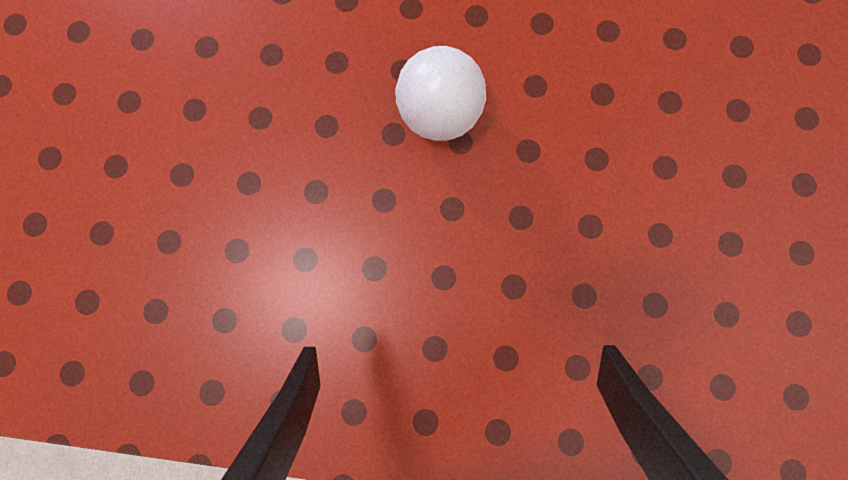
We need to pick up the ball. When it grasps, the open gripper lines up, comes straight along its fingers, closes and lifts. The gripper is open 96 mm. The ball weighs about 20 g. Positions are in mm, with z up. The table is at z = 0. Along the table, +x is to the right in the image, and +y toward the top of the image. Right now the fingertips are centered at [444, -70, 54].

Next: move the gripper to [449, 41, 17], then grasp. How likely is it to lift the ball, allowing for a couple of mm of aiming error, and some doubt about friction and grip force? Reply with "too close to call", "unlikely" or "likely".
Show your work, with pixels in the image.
Open fingertips: [356, 101] and [570, 99]
Their height above the table: 17 mm
Way in: clear.
The fingers overlap it by 21 mm from their tips.
Width at the pads: 38 mm
Once gripped, the pads press on it head-on.
Weight: about 20 g
Center of mass: [440, 94]
The pads can hold that.
Answer: likely

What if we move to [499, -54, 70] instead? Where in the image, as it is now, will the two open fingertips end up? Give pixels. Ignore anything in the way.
[485, 325] and [795, 323]

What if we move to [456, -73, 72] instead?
[344, 386] and [661, 385]

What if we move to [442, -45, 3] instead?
[341, 294] and [551, 293]

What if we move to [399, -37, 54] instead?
[193, 272] and [465, 270]

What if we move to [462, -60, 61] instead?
[368, 340] and [661, 339]

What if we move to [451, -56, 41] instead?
[345, 322] and [602, 321]
